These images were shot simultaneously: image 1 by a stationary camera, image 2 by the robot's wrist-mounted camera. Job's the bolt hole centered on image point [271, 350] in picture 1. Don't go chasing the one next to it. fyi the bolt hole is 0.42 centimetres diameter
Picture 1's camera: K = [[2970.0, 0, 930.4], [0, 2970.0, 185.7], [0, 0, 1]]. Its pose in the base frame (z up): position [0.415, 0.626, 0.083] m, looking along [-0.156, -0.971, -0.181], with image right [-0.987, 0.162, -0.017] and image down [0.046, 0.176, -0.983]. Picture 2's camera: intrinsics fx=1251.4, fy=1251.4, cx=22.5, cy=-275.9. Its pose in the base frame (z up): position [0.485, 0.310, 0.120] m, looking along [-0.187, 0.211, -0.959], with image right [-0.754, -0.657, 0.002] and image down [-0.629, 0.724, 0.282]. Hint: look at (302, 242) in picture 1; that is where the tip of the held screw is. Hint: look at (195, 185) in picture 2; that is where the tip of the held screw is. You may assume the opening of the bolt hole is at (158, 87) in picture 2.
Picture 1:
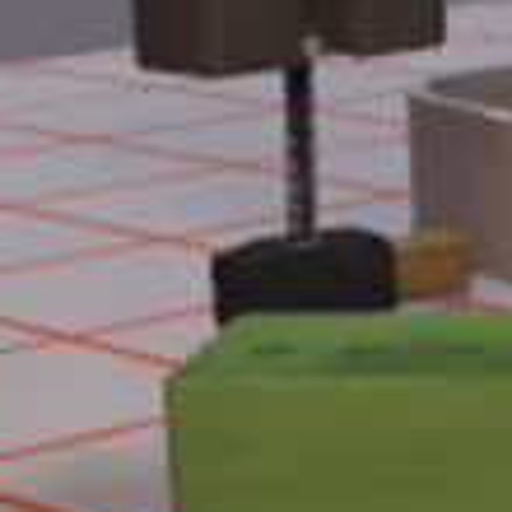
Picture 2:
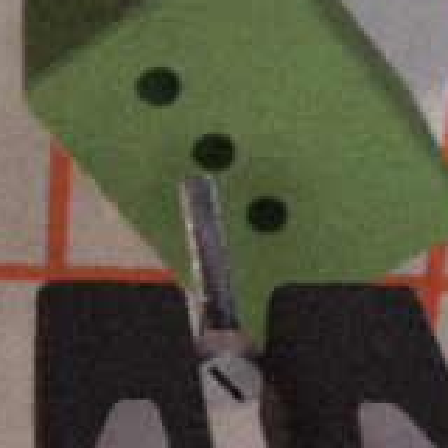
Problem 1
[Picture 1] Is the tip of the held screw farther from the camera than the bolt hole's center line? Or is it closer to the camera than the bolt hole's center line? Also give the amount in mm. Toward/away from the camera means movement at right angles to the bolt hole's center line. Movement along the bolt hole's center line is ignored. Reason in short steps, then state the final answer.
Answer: Picture 1: tip at (302, 242), bolt hole at (271, 350)
Picture 2: tip at (195, 185), bolt hole at (158, 87)
Let g be the gap along the axis, d the offset away from picture 1's camera, and s the offset to the right in picture 1
s ≈ 3.4 mm
In picture 1 it looks 9.8 mm out along the axis: 0.97 g + 0.23 d = 9.8
In picture 2 it looks 1.5 mm across the axis (right is positive): 0.75 d + 0.66 s = 1.5
Solving: g = 10.3 mm, d = -1.0 mm
Final answer: 1.0 mm closer
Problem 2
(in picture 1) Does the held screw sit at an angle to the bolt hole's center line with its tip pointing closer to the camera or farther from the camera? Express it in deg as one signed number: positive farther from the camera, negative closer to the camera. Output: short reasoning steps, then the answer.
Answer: If it were straight, the held screw would be seen about 79° from end-on
It's seen about 75° from end-on
Its tail end leans 79 - 75 = 4° closer to the camera, so its tip points farther from the camera
Final answer: 4
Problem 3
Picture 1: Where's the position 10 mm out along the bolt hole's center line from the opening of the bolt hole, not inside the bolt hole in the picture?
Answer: (264, 245)
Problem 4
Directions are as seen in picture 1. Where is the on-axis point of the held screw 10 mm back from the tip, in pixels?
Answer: (300, 137)
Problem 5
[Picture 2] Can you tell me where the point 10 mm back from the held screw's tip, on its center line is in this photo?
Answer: (209, 276)
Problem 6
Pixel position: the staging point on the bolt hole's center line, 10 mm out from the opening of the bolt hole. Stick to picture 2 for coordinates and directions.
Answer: (171, 153)
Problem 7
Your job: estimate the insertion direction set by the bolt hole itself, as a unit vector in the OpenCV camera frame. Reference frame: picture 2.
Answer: [0.00, -0.28, 0.96]
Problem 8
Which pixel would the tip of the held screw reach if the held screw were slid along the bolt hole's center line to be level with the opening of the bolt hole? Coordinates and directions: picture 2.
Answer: (180, 114)
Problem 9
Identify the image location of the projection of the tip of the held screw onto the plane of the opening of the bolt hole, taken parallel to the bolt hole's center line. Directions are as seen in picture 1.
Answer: (308, 350)
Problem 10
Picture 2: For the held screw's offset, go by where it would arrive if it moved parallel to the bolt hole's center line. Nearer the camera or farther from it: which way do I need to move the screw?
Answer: Nearer the camera.
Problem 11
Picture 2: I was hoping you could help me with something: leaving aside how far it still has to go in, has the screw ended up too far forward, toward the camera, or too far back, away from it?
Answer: back
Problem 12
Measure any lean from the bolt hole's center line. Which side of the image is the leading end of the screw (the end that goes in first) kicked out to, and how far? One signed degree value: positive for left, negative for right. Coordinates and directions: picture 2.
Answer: -2°
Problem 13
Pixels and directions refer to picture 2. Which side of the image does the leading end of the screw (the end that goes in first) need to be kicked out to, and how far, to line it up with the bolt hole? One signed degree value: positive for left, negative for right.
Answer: 2°
